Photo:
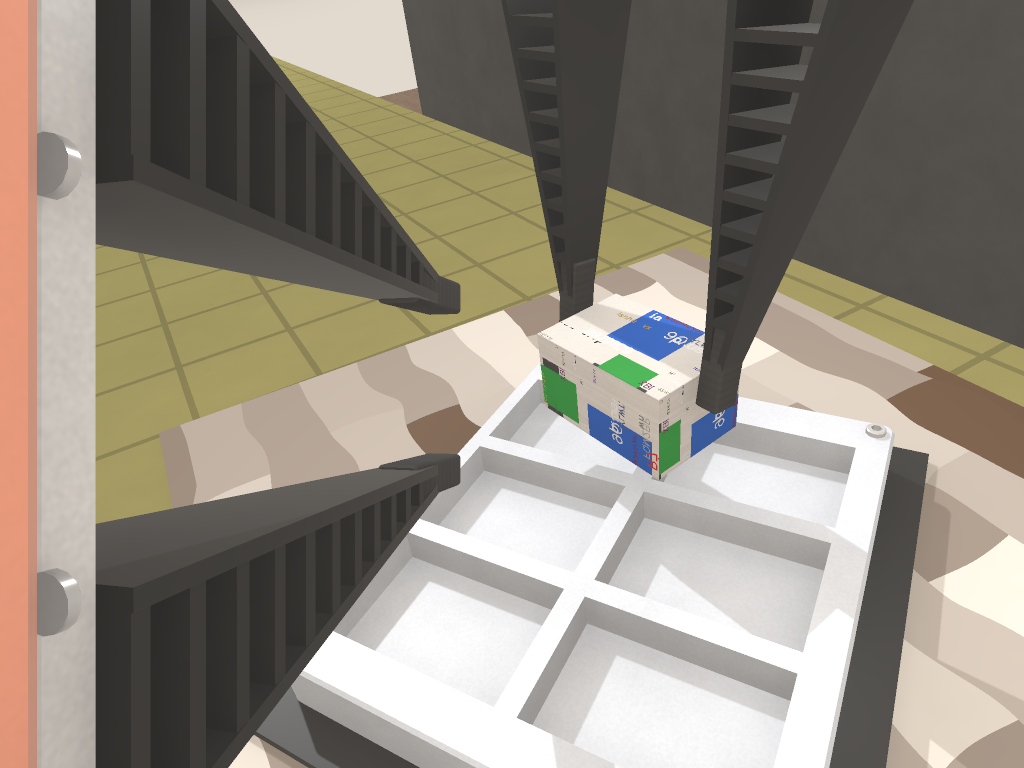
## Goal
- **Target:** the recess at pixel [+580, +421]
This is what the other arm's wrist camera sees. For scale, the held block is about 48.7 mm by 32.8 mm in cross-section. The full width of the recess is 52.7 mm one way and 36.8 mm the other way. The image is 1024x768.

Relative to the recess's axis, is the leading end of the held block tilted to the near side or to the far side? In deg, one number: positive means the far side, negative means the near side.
+1
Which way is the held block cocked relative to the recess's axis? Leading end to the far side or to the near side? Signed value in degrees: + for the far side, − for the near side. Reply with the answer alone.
+1
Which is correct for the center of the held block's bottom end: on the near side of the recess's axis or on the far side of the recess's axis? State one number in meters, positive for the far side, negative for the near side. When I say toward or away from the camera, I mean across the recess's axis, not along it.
-0.0196
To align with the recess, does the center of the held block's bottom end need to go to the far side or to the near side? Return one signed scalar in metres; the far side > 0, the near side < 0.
+0.0196
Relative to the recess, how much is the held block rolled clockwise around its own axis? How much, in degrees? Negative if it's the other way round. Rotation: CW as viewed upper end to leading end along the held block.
+23
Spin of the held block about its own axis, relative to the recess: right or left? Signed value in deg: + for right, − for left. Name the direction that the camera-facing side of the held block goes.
-23
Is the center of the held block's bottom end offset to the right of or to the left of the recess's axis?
right
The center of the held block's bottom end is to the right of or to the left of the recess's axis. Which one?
right
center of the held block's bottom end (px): (636, 416)
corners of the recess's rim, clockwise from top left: (538, 379), (671, 408), (632, 474), (488, 435)
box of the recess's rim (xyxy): [488, 379, 671, 474]
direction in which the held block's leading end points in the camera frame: [0.12, 0.81, 0.57]
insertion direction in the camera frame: [0.11, 0.82, 0.56]
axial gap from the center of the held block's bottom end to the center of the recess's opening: 0.0164 m
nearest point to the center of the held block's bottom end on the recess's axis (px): (577, 383)
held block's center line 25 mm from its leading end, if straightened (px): (635, 347)
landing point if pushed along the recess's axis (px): (637, 456)
